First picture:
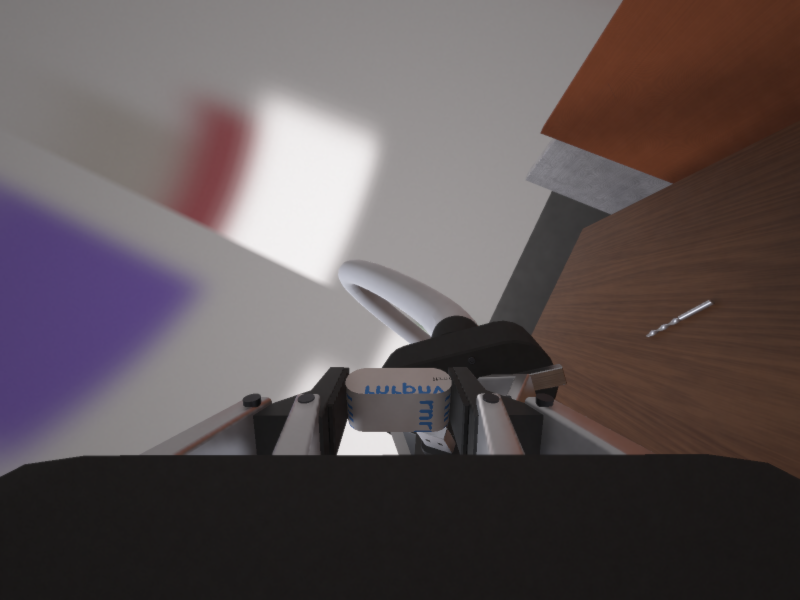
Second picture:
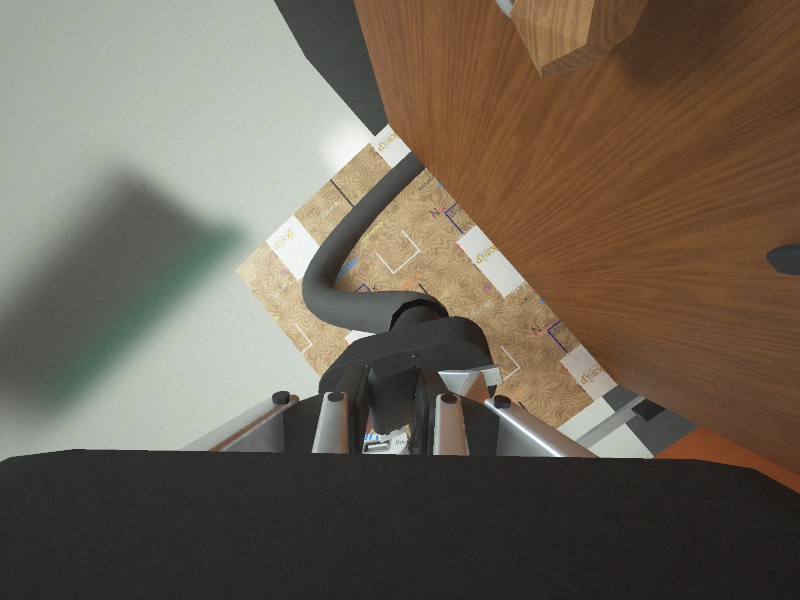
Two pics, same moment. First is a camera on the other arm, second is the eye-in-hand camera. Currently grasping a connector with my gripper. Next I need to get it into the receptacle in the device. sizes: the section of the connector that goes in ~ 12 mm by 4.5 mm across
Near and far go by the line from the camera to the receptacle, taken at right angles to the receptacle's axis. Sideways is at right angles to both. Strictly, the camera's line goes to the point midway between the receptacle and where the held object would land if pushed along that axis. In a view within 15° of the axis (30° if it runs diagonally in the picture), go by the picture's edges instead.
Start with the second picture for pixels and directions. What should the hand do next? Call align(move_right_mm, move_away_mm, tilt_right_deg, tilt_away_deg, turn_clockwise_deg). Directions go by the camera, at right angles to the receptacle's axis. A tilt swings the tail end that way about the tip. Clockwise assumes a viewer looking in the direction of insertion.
align(-8.5, 4.8, -11, 25, 30)
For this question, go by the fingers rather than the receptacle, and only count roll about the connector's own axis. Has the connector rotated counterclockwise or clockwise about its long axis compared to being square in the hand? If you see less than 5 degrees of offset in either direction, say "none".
Counterclockwise
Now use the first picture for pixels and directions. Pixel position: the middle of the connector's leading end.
[431, 429]
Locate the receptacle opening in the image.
[406, 416]
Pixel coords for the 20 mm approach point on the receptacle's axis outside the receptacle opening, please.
[405, 456]
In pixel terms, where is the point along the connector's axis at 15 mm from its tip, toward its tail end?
[442, 447]
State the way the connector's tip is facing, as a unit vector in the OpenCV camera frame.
[-0.38, -0.75, -0.55]
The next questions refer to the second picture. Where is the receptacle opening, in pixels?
[376, 446]
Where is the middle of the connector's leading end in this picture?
[391, 433]
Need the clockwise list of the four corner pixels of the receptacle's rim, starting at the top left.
[365, 443], [389, 439], [387, 448], [363, 452]
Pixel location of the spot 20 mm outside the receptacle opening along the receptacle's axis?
[360, 413]
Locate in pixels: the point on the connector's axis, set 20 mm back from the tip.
[392, 409]
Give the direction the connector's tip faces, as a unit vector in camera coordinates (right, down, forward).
[-0.03, 0.78, 0.63]
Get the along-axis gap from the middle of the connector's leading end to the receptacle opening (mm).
6.2
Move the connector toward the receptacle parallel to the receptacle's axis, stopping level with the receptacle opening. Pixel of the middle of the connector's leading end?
[396, 442]
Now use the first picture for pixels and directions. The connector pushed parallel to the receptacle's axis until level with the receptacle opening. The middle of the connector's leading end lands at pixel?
[431, 416]
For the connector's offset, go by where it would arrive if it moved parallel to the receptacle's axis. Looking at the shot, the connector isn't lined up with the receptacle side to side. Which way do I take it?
Left
